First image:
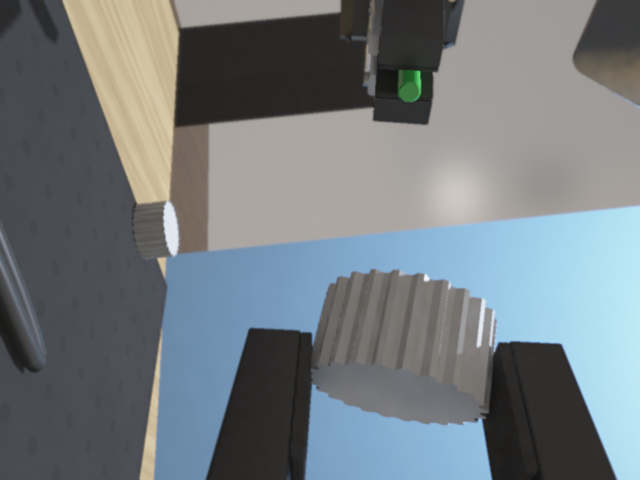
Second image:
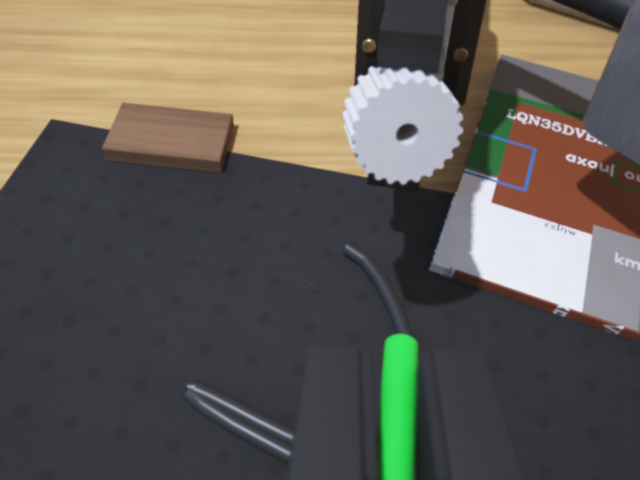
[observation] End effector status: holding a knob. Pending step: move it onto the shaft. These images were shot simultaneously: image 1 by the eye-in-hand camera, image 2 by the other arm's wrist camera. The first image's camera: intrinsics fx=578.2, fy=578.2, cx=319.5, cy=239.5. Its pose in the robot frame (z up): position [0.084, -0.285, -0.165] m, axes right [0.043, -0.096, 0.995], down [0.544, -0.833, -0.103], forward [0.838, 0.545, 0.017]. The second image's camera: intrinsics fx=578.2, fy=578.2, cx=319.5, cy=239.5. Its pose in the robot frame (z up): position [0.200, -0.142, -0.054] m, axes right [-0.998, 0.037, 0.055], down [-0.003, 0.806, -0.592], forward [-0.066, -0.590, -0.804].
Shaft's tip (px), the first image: (409, 92)
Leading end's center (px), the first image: (408, 310)
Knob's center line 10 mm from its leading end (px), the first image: (398, 369)
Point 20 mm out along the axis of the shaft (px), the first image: (409, 143)
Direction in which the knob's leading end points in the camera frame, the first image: [0.23, -0.85, 0.48]
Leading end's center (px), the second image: (407, 134)
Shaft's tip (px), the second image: (401, 343)
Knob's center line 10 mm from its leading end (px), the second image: (398, 117)
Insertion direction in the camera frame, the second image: [-0.15, 0.66, -0.73]
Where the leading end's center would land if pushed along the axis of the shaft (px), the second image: (391, 342)
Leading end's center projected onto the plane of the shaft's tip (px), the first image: (408, 98)
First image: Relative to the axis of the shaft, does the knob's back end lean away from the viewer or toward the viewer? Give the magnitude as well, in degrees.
14 degrees away
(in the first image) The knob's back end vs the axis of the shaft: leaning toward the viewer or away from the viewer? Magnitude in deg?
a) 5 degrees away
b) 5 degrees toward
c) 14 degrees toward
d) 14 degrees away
d
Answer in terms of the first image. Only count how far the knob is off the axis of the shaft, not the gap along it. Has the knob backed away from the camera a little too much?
Yes
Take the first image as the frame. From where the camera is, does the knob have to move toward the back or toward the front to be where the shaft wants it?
front
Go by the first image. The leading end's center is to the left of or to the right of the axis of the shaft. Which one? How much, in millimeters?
0.1 mm left
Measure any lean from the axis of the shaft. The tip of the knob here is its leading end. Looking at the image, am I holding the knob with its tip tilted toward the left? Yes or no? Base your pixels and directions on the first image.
No
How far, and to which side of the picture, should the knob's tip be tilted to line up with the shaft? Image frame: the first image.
9° to the left
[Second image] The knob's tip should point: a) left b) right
a
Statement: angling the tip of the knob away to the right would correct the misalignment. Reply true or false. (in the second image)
false
